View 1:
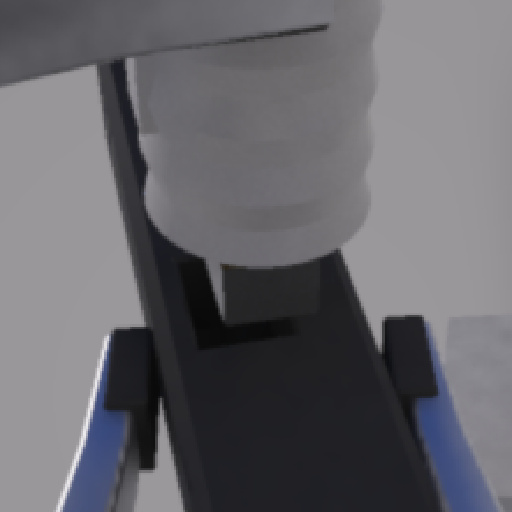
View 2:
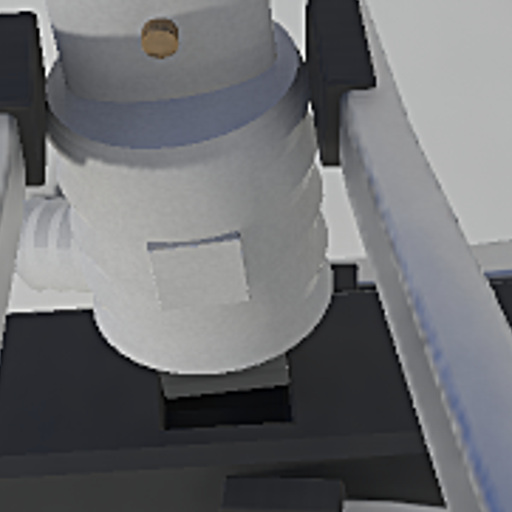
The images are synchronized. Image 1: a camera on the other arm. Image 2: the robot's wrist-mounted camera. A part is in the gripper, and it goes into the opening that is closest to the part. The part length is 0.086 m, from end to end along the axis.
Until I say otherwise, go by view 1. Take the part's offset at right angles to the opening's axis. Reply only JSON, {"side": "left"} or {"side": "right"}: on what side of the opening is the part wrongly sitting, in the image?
{"side": "right"}
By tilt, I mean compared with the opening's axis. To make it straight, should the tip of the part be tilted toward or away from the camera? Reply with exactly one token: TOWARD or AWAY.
AWAY
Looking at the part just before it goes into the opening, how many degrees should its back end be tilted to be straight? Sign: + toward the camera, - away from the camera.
+5°
